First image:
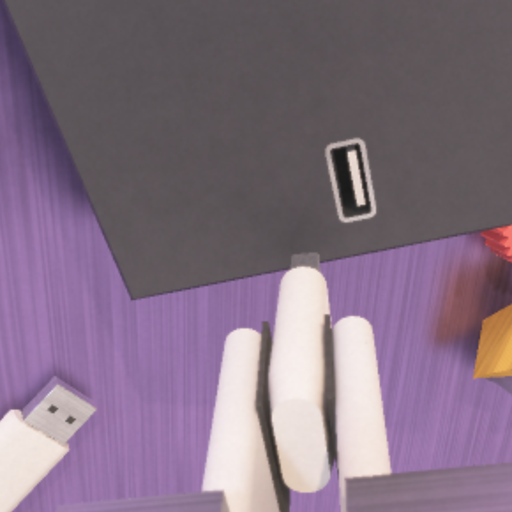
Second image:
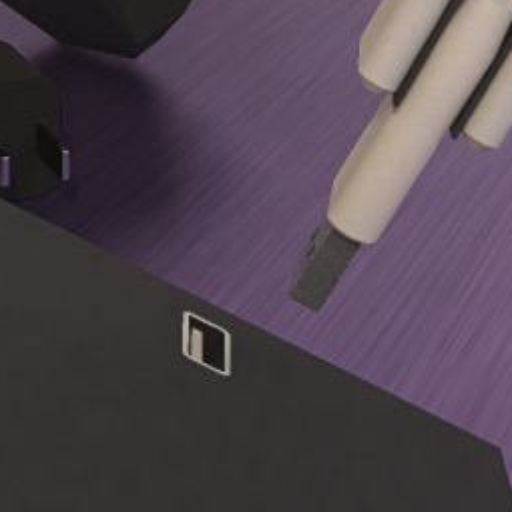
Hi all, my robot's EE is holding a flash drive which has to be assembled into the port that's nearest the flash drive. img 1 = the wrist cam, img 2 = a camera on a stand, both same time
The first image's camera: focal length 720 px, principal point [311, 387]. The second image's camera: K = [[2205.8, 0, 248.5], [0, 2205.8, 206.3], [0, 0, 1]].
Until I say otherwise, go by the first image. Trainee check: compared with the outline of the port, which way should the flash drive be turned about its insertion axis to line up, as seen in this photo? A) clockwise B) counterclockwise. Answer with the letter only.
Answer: B

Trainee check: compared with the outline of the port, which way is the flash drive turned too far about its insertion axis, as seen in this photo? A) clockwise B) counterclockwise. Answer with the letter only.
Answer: A

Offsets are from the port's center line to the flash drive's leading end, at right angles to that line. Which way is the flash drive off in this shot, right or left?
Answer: It's off to the left.

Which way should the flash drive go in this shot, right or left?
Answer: It should go right.

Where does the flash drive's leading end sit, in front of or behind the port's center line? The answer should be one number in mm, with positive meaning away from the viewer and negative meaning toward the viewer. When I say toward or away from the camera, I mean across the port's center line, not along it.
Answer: +14.8

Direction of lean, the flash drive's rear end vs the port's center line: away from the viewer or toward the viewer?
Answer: Toward

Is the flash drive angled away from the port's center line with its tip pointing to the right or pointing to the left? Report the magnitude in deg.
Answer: Right, 0.8 deg
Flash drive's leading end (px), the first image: [309, 285]
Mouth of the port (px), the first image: [351, 181]
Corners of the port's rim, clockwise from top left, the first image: [329, 149], [359, 142], [372, 212], [343, 218]
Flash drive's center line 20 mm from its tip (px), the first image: [306, 340]
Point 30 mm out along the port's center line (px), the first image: [362, 267]
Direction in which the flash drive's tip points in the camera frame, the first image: [0.02, -0.53, 0.85]
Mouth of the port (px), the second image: [206, 343]
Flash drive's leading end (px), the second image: [306, 285]
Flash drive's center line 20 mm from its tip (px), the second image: [385, 162]
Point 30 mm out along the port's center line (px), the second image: [325, 140]
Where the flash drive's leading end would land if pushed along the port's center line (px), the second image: [276, 336]
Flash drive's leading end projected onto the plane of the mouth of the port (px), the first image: [309, 263]

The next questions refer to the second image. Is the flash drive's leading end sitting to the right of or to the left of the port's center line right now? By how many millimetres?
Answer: Right, 7.2 mm
